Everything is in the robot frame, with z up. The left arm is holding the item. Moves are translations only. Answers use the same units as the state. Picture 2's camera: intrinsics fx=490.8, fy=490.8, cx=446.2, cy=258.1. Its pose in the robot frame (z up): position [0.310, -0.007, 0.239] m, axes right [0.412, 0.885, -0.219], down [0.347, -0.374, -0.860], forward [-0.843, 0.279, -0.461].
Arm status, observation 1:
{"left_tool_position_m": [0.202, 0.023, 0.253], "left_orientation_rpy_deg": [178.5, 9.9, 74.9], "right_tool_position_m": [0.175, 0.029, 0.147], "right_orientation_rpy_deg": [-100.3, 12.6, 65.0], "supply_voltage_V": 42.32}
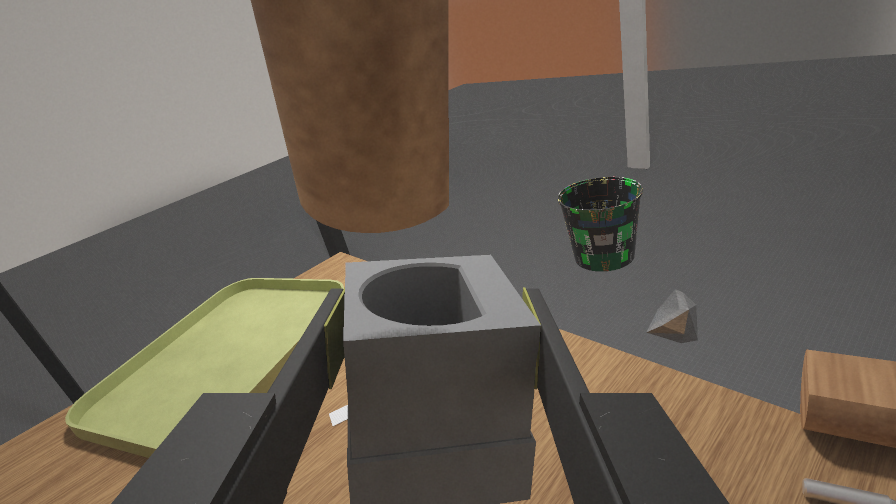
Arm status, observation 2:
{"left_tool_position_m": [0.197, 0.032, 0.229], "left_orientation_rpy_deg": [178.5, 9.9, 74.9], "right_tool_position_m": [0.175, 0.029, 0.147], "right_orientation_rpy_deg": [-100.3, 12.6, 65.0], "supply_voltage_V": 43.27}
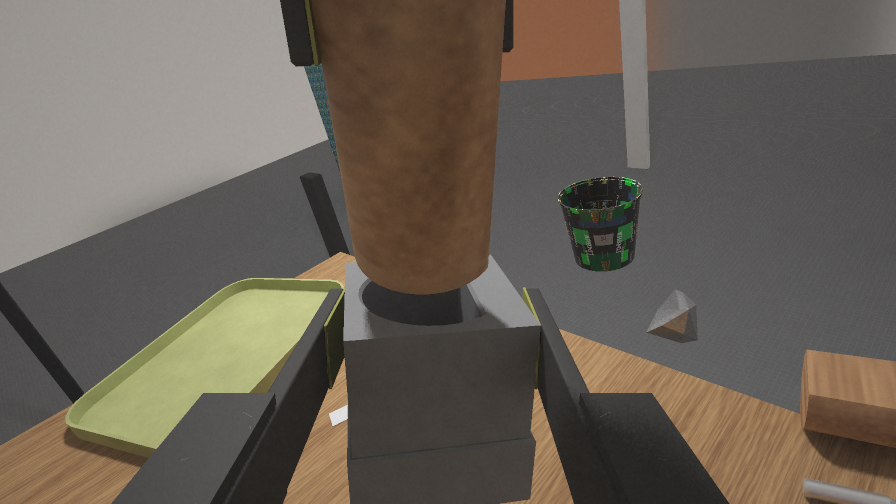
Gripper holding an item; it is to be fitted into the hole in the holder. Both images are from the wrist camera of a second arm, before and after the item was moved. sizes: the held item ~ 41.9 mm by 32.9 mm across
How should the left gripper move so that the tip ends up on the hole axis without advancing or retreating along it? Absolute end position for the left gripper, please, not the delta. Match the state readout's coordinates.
[0.196, 0.034, 0.228]
